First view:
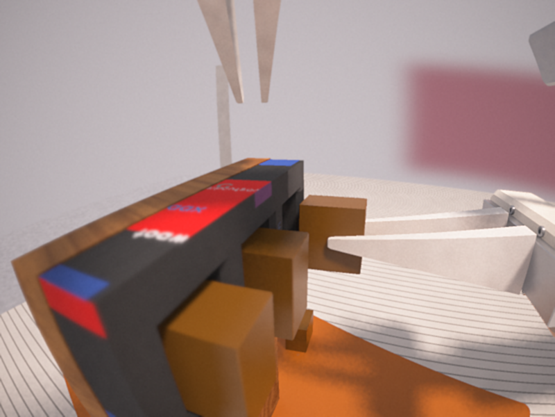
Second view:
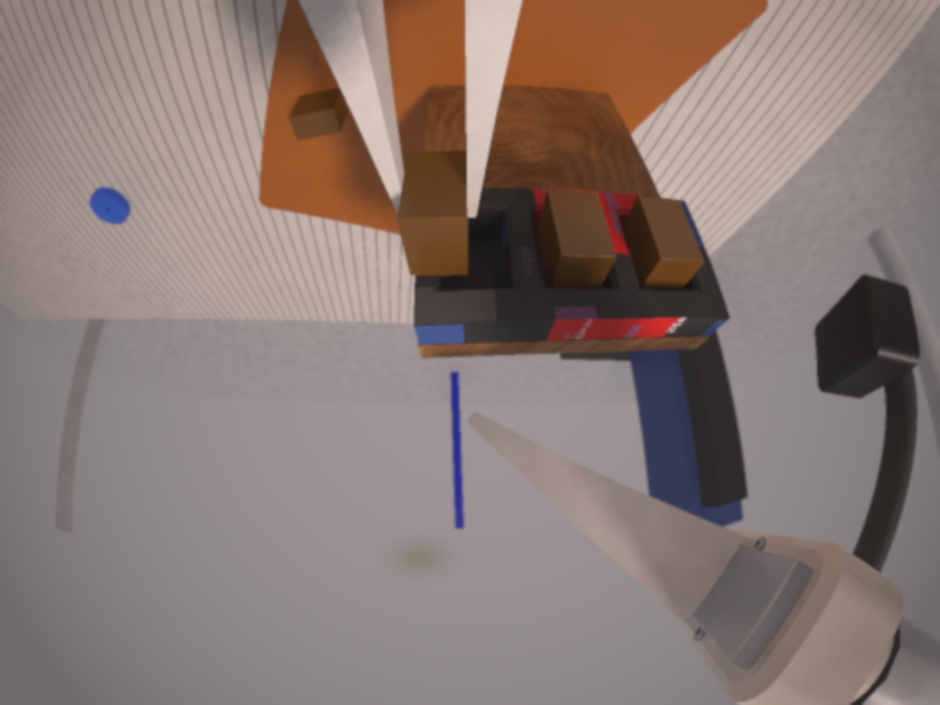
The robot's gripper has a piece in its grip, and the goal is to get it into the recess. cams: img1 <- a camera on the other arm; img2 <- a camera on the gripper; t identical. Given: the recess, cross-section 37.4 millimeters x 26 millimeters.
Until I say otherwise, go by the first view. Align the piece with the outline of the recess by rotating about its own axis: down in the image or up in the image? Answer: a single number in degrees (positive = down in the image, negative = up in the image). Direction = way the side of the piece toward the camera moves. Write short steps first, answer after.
Across its leading end, its midline runs from (303, 259) to (304, 199)
Matched to the recess, that would run from (303, 258) to (303, 199)
So it's rolled about 2° up in the image
Answer: 2
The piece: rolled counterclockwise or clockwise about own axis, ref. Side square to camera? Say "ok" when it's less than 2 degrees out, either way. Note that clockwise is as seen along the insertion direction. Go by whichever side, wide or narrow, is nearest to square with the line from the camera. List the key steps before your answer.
Across its leading end, its midline runs from (303, 259) to (304, 199)
Square to the camera, that would run from (300, 262) to (306, 198)
So it's rolled about 21° counterclockwise
Answer: Counterclockwise
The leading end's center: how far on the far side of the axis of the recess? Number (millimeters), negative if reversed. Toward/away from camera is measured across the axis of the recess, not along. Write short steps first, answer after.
The first view: leading end at (303, 230), recess at (292, 238)
The second view: leading end at (440, 240), recess at (474, 243)
Let g be the gap along the axis, d the offset away from the first view's camera, and s the offset downward in the first view
s ≈ -4.5 mm
In the first view it looks 4.8 mm out along the axis: 0.97 g + 0.25 d = 4.8
In the second view it looks -12.4 mm across the axis (right is positive): -0.94 d + 0.34 s = -12.4
Solving: g = 2.0 mm, d = 11.6 mm
Answer: 11.6
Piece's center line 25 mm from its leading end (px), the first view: (354, 234)
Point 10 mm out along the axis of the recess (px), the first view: (314, 241)
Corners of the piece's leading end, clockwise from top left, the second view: (416, 210), (467, 209), (467, 275), (410, 276)
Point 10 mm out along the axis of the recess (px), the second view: (474, 226)
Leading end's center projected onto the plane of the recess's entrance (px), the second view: (440, 243)
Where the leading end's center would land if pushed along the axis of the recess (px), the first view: (299, 229)
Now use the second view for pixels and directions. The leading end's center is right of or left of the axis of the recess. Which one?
Left
